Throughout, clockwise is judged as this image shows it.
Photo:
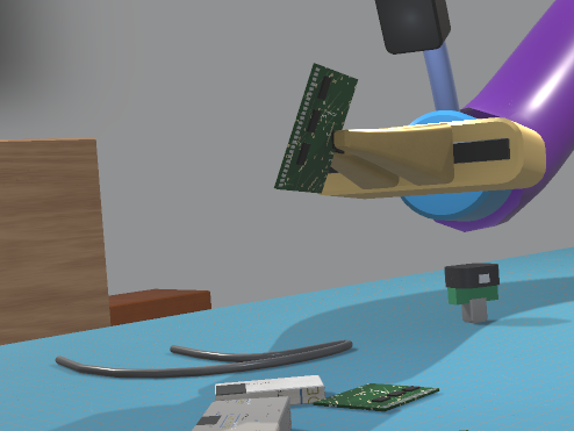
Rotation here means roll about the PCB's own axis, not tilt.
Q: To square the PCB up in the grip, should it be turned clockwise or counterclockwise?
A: Counterclockwise
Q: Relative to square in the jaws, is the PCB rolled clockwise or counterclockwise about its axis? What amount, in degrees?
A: 22° clockwise
